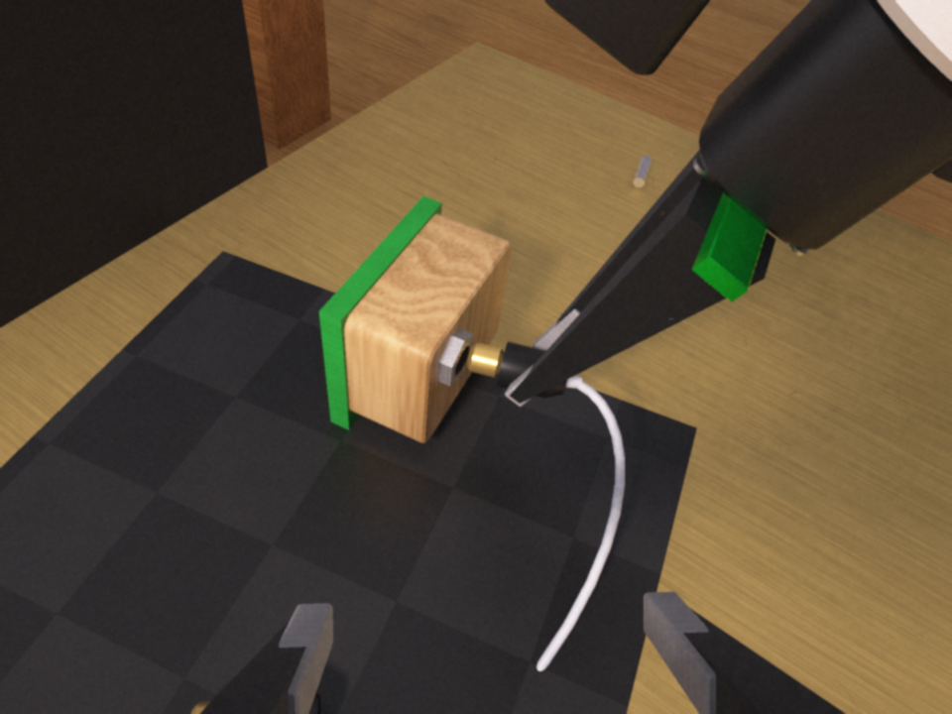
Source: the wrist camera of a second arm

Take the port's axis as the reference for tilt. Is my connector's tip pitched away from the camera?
No.
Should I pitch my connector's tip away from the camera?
Yes.
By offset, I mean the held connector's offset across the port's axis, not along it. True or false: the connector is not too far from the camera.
False
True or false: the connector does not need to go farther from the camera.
True
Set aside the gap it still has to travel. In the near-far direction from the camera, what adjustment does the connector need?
Move it nearer the camera.
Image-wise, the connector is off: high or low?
High
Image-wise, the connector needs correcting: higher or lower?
Lower
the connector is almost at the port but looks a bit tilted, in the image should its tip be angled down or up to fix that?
its tip should be angled up.
